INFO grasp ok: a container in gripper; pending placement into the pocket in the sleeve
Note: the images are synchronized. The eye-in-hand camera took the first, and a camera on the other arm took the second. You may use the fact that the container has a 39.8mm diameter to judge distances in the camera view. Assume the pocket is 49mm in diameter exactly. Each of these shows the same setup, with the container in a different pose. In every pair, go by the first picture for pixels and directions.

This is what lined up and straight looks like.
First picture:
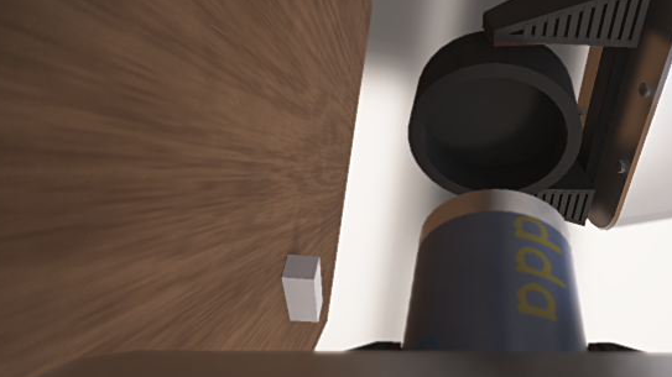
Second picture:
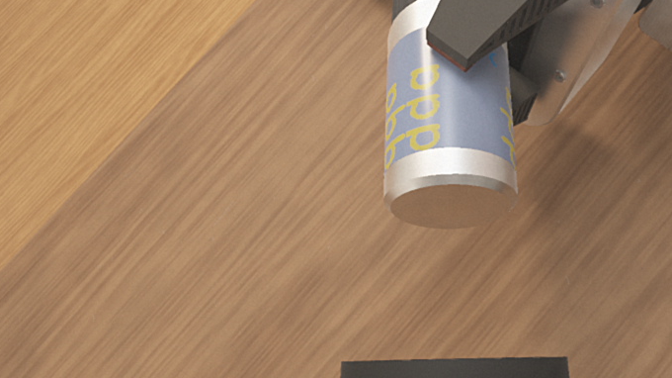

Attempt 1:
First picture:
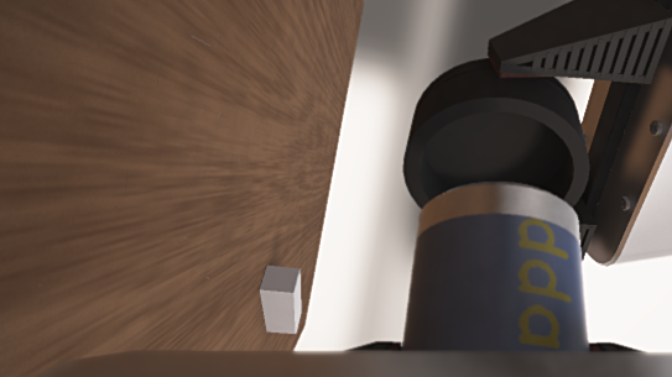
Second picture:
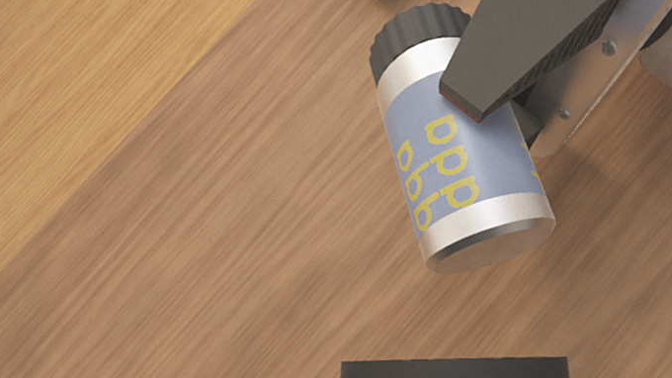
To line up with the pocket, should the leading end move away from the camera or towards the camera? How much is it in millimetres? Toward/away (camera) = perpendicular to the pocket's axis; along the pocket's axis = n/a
away, 11.9 mm

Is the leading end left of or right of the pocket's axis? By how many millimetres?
right, 0.6 mm

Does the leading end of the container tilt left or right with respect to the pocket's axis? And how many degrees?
right, 1°

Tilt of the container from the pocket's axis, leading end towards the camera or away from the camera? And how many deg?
towards, 16°

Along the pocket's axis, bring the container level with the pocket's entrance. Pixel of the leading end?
(498, 146)

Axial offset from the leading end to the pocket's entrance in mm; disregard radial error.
29.5 mm

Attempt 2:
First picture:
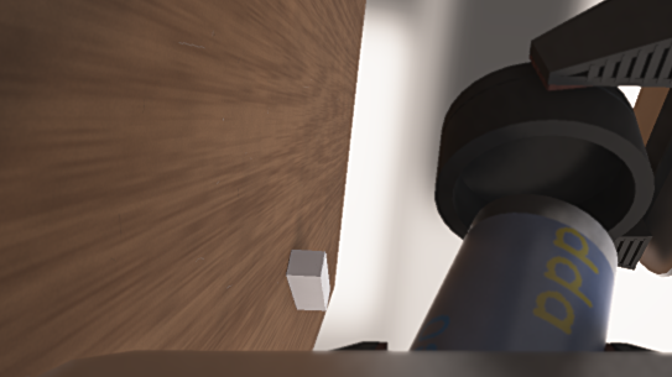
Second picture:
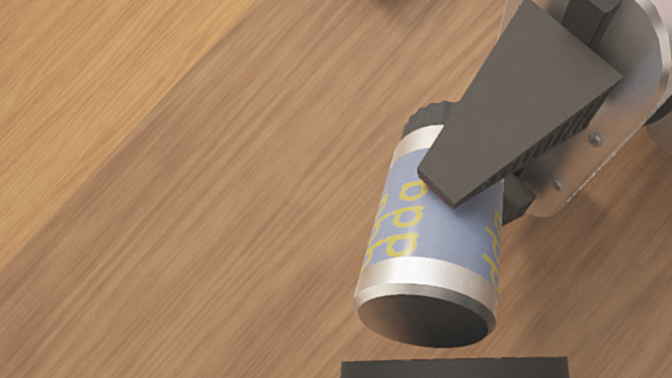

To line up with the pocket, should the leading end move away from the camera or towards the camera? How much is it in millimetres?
towards, 8.3 mm

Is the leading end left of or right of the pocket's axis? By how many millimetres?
left, 1.1 mm

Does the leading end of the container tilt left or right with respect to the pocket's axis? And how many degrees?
right, 16°

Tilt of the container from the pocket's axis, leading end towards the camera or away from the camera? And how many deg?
away, 12°

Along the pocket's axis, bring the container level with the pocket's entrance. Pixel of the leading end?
(540, 219)

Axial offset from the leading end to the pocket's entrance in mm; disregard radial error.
9.1 mm
